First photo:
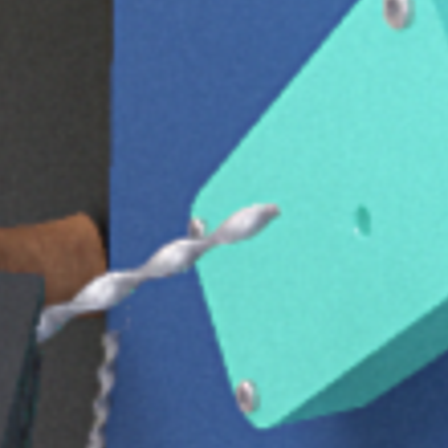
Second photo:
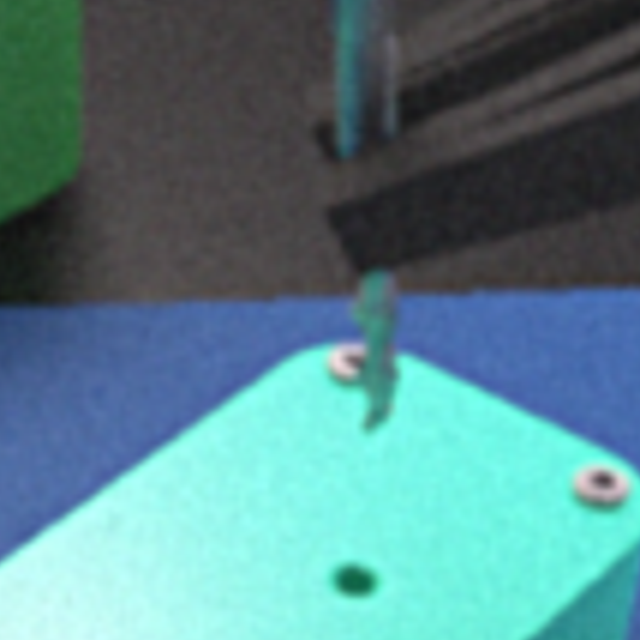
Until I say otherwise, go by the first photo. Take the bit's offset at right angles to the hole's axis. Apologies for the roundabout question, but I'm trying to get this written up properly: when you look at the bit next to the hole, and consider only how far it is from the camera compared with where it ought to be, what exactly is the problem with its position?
It's too close to the camera
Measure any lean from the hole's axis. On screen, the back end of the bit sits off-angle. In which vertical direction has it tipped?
Down
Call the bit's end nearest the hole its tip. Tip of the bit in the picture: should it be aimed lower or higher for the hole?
lower
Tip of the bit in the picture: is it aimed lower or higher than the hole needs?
higher
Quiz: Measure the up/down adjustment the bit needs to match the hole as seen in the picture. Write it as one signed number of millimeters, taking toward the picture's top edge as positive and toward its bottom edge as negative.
-3.1 mm
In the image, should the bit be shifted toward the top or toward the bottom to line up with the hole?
Toward the bottom
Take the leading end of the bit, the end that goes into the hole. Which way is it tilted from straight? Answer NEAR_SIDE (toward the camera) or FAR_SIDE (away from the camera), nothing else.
NEAR_SIDE
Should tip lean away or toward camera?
away
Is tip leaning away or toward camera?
toward
